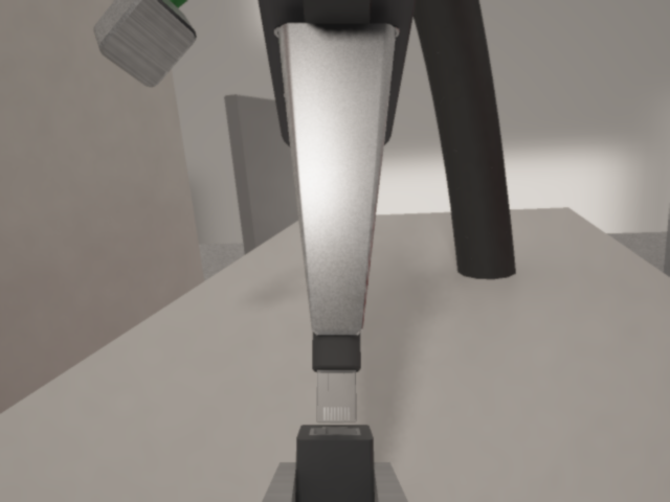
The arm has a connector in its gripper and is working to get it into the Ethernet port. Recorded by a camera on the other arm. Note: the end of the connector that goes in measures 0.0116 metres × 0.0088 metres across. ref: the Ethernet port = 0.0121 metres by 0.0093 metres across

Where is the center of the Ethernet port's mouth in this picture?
x=334, y=431
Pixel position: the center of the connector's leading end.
x=336, y=422
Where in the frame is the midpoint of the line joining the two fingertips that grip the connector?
x=337, y=340
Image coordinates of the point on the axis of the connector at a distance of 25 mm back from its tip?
x=336, y=338
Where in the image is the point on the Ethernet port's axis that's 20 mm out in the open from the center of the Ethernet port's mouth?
x=334, y=359
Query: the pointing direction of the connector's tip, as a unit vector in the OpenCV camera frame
[0.00, 0.93, -0.38]
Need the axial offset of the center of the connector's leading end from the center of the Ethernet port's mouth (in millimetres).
2 mm
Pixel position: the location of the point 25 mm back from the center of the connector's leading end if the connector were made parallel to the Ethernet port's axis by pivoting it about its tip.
x=336, y=336
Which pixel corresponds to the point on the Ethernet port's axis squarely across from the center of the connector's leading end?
x=334, y=425
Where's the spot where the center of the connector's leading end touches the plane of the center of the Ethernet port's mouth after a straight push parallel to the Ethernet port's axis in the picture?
x=336, y=428
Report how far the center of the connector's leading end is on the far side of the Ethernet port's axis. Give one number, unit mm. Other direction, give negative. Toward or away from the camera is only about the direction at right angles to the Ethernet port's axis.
+4
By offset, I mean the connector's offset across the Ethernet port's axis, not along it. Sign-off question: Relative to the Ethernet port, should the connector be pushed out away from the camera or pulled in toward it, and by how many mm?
In toward the camera, 4 mm
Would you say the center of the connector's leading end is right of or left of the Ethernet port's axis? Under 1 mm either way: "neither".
neither
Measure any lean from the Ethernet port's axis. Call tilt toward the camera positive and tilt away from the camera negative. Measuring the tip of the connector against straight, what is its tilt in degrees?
+13°
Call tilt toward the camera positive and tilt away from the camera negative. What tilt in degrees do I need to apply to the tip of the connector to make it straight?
-13°
